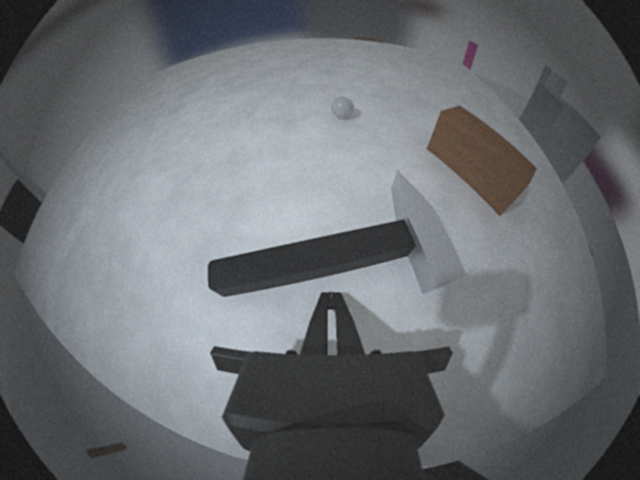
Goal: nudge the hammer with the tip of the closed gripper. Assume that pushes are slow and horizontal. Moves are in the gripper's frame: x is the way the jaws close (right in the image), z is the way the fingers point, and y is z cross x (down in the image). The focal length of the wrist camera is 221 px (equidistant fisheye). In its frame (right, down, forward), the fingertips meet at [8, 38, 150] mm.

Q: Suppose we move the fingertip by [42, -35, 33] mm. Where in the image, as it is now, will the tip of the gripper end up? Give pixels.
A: [383, 234]

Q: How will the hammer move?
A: It slides, and turns clockwise by about 30° (seen from above).

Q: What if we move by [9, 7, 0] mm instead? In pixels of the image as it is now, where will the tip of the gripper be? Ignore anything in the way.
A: [343, 302]

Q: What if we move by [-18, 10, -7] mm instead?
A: [304, 311]
